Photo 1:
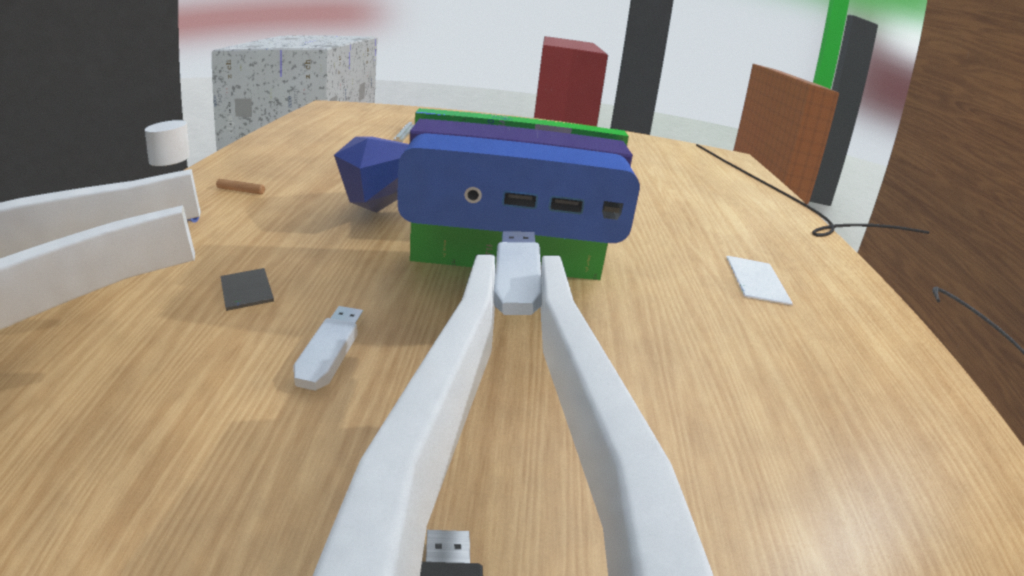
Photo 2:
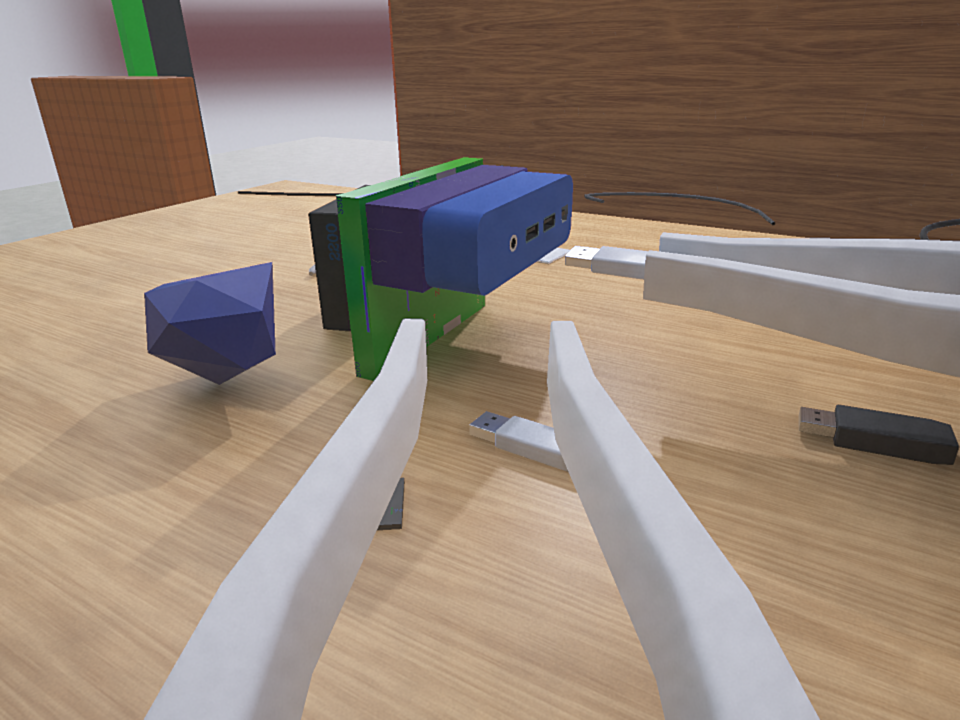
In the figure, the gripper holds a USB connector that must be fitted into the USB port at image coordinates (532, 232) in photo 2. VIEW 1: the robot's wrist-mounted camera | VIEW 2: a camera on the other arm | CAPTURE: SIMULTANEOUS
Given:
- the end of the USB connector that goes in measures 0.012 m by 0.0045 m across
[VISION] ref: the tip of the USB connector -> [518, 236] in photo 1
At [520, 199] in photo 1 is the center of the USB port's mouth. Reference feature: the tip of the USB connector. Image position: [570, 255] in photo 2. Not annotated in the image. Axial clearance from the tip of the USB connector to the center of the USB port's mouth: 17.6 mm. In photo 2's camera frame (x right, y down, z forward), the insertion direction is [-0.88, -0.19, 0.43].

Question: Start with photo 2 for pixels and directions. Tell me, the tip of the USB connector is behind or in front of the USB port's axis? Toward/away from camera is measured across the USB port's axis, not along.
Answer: Behind

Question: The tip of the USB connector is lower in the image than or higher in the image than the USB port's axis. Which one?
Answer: Lower

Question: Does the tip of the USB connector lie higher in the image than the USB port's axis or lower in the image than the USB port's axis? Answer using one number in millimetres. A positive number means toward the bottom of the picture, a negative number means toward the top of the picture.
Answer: 7.9

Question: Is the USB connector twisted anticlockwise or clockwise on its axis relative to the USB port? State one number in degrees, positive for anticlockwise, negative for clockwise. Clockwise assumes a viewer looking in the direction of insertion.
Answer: 6

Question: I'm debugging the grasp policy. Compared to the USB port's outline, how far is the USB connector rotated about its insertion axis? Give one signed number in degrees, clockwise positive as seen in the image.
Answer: -6°
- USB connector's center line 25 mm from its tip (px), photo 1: [518, 267]
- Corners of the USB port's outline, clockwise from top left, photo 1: [504, 192], [536, 195], [534, 207], [503, 204]
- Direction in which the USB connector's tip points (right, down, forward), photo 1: [0.02, -0.50, 0.87]
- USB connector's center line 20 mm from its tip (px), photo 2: [615, 261]
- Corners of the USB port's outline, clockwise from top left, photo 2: [526, 229], [538, 223], [538, 234], [526, 241]
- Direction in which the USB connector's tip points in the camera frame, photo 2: [-0.88, -0.19, 0.43]
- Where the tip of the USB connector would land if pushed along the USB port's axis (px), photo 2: [532, 250]
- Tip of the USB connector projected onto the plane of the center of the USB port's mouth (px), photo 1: [518, 219]

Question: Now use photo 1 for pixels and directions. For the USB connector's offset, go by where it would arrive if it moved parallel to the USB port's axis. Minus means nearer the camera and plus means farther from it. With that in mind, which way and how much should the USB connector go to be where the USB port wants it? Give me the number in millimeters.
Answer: -8.4 mm

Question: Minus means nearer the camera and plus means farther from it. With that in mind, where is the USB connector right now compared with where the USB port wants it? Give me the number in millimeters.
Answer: +8.4 mm

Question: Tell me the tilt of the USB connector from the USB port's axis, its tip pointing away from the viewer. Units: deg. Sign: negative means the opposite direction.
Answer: 0

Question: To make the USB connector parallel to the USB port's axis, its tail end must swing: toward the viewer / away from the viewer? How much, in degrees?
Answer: 0°
